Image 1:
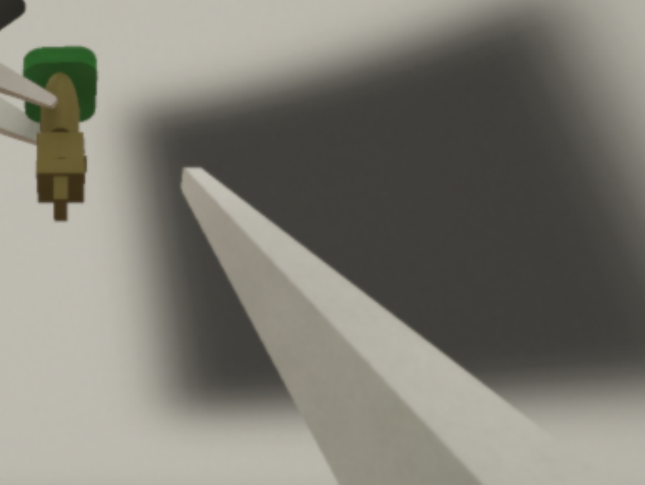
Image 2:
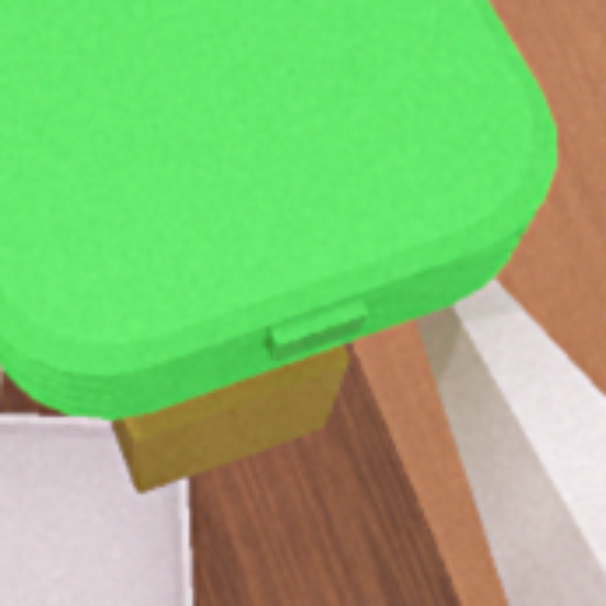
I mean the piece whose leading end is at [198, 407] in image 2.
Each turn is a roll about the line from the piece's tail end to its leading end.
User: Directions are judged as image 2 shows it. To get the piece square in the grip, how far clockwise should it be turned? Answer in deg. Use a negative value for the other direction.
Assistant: 19.3
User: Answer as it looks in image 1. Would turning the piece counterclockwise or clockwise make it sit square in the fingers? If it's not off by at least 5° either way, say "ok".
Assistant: Counterclockwise
